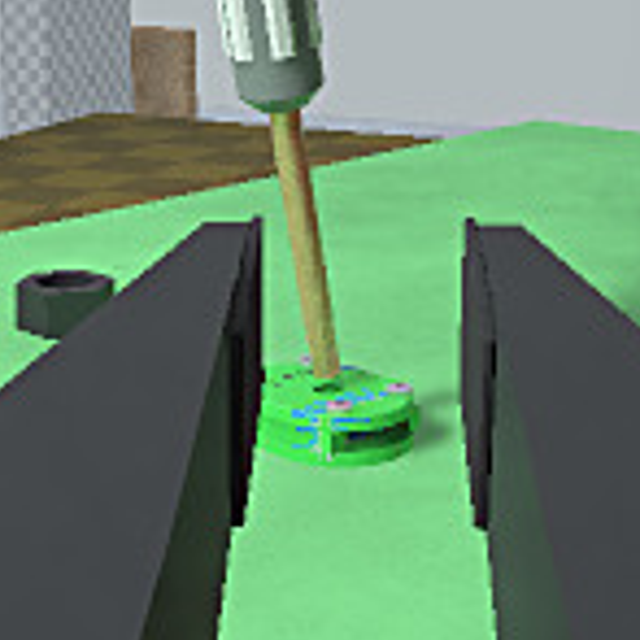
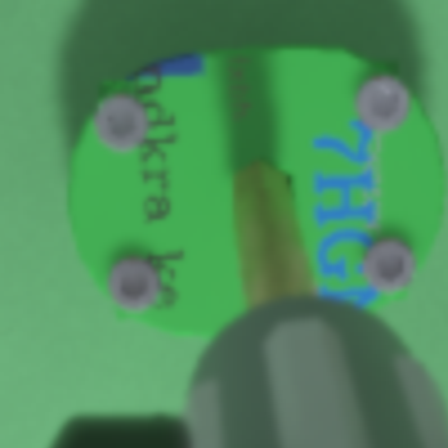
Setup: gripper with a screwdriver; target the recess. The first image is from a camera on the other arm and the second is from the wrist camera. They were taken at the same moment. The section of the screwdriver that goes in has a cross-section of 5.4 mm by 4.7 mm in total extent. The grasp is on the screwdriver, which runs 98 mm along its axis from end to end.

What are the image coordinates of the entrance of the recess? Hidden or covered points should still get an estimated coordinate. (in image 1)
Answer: (327, 388)
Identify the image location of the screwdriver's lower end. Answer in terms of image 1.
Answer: (327, 374)
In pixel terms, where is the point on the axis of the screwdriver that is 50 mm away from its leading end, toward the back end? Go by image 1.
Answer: (283, 103)
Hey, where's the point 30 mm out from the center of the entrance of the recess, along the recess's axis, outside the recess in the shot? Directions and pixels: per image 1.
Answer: (328, 222)
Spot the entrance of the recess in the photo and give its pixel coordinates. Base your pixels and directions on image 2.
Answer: (264, 193)
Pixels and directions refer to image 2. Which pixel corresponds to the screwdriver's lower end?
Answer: (258, 189)
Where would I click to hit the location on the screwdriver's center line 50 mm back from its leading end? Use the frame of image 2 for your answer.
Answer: (301, 394)
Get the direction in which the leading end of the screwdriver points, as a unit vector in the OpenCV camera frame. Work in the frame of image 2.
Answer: [-0.02, -0.45, 0.89]
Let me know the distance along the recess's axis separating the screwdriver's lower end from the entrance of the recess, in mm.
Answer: 2.4 mm
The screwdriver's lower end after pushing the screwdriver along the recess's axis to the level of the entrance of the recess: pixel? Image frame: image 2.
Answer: (257, 187)
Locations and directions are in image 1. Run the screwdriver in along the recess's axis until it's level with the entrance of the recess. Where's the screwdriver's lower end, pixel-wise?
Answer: (327, 387)
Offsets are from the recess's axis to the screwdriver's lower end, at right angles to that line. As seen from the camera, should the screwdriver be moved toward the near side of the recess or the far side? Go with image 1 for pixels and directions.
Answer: near
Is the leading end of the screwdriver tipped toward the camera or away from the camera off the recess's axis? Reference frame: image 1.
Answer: Away
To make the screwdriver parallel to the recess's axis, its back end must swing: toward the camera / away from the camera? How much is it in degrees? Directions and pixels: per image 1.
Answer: Away, 7°
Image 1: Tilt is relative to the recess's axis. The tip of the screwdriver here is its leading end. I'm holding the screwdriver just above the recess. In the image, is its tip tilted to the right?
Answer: Yes
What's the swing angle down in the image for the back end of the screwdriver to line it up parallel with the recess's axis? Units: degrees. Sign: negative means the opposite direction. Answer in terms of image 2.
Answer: -11
